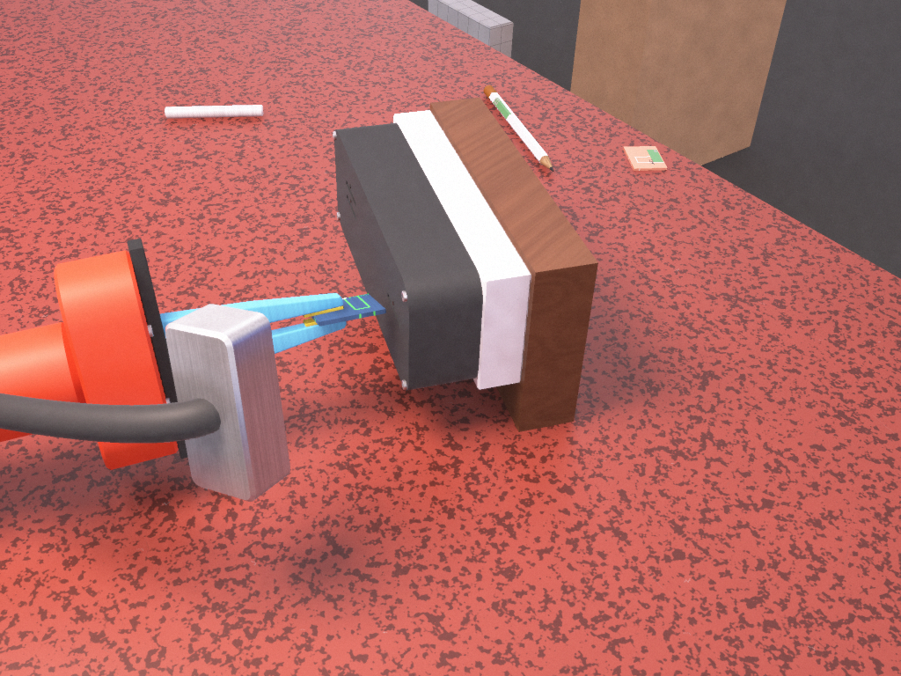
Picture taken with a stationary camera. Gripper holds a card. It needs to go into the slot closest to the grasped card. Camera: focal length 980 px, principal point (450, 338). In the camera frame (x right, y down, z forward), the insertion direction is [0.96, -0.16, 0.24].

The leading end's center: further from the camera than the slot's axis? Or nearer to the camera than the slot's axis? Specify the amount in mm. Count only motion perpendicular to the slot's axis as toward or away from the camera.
Hard to tell from this view: probably between 3.0 mm nearer and 8.0 mm further. I'd look again from closer, or from another side.
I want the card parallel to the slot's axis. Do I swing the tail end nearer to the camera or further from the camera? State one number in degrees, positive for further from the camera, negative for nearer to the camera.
7
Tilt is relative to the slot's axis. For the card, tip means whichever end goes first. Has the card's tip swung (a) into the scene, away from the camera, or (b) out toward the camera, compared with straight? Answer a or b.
a
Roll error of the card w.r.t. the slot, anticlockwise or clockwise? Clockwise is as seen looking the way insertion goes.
Anticlockwise
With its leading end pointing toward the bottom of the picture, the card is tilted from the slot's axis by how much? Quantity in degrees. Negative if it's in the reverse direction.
-2
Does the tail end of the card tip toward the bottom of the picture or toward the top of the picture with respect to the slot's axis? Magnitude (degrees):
2 degrees down
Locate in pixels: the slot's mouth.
(393, 309)
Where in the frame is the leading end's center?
(377, 303)
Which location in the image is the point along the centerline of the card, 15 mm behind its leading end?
(346, 309)
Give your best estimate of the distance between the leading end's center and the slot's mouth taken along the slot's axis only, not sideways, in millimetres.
6.3
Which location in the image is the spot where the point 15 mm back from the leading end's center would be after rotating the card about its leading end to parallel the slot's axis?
(345, 308)
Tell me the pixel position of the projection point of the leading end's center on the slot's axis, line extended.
(380, 312)
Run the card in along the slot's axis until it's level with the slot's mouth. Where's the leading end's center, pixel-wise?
(390, 301)
